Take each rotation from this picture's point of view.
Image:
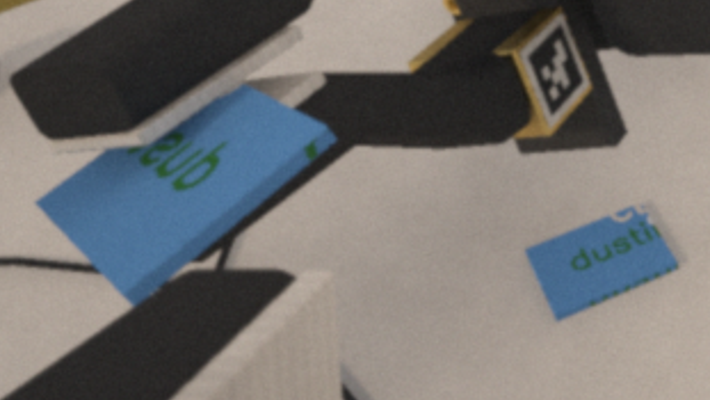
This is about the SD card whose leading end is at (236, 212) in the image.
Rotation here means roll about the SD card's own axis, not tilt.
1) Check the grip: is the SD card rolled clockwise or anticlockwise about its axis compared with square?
anticlockwise
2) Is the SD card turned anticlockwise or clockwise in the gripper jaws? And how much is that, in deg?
anticlockwise, 11°
